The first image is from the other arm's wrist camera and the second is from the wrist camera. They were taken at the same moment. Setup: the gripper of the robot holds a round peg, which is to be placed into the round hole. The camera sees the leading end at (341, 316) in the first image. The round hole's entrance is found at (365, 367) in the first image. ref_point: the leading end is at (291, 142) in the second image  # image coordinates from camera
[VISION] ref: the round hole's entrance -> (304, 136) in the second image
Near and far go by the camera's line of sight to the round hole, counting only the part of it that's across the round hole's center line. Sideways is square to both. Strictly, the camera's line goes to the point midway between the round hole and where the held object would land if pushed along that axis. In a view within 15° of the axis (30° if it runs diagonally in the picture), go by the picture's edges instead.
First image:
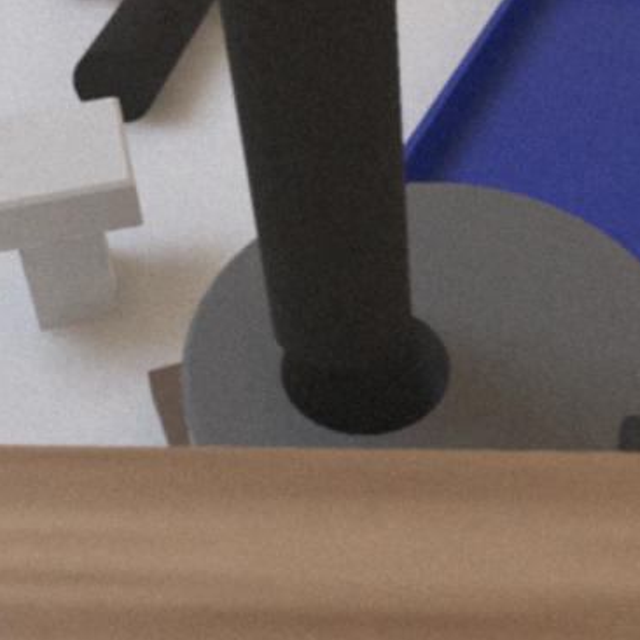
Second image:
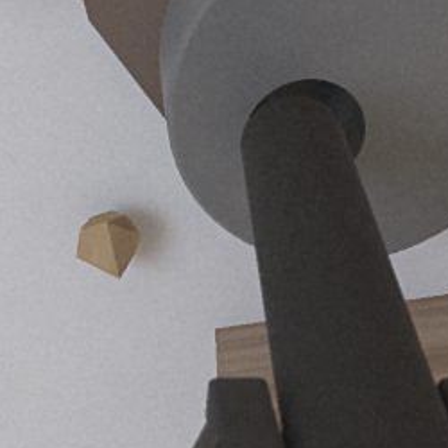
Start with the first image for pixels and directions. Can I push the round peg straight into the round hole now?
Not yet. Swing the round peg's back end 3 deg to the right, pivoting on its leading end. Move the round peg 3.3 mm to the right and 3.1 mm nearer to the camera. Then push it straight in.
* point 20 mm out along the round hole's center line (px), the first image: (364, 272)
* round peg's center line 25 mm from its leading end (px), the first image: (327, 186)
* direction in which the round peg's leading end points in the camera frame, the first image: [0.05, 0.70, 0.71]
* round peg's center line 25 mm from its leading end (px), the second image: (306, 202)
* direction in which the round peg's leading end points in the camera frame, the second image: [0.08, -0.54, 0.84]
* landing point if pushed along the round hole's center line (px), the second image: (285, 127)
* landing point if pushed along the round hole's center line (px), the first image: (342, 351)
